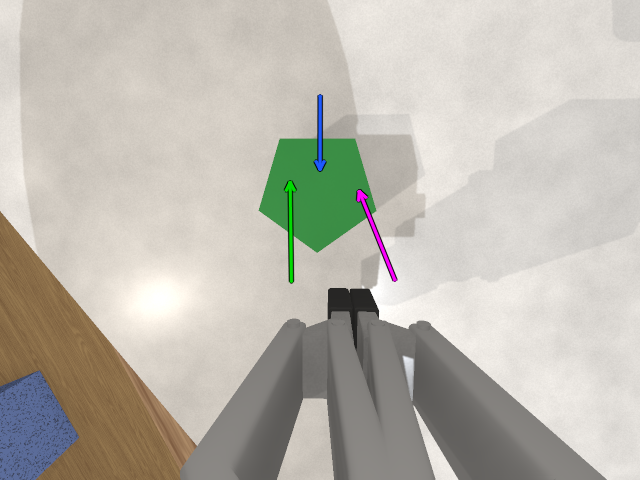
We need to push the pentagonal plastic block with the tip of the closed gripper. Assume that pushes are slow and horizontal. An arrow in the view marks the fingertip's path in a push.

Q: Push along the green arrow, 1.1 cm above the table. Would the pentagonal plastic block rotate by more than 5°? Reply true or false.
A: true
